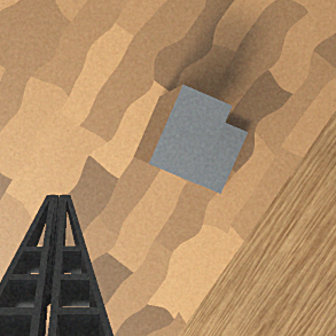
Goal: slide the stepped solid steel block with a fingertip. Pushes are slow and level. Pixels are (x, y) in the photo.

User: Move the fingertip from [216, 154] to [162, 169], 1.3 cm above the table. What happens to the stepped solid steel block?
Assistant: It slides, and turns clockwise by about 20° (seen from above).
